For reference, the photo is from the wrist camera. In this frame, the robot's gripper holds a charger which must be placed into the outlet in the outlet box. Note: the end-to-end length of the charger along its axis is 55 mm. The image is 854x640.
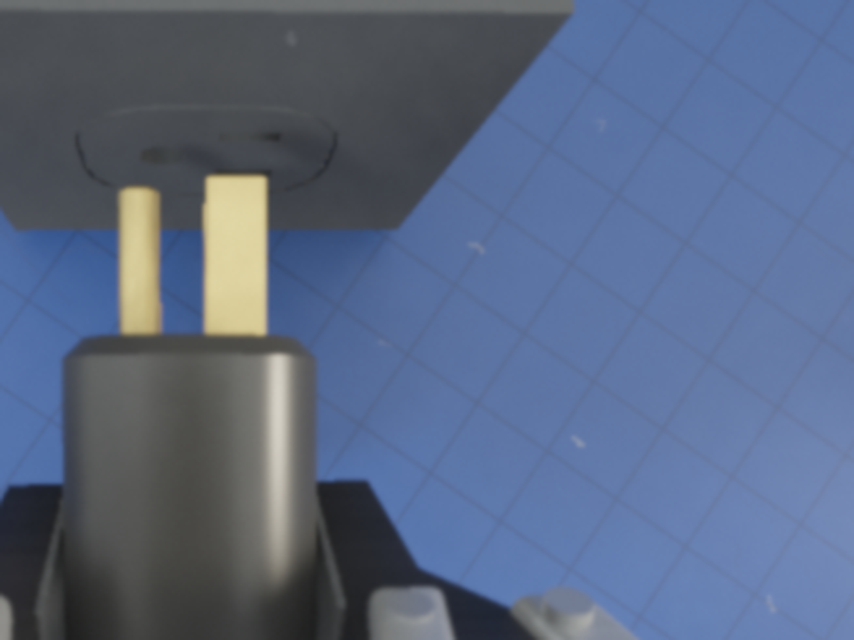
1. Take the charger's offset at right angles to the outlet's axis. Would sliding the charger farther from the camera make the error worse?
No
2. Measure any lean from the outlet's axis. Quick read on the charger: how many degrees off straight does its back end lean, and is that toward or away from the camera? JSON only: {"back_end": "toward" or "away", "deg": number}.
{"back_end": "away", "deg": 5.3}
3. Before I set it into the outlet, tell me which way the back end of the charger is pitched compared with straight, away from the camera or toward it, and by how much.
Away from the camera by 5.3°
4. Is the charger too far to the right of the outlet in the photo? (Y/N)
N
